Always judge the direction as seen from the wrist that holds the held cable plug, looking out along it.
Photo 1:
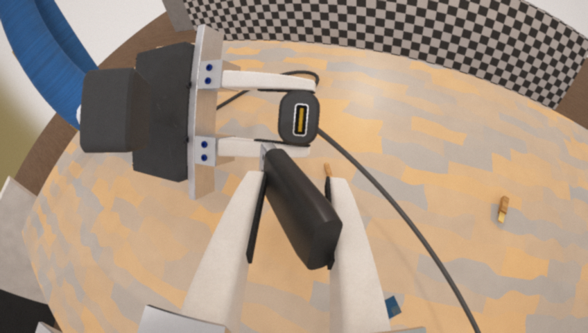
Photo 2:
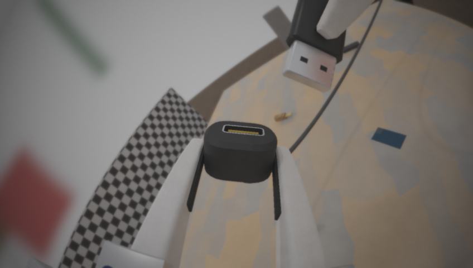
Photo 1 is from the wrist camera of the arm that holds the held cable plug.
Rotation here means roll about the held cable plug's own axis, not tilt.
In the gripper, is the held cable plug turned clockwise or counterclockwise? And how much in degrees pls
4° clockwise
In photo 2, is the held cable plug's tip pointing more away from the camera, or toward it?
Toward
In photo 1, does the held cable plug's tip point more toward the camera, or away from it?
Away
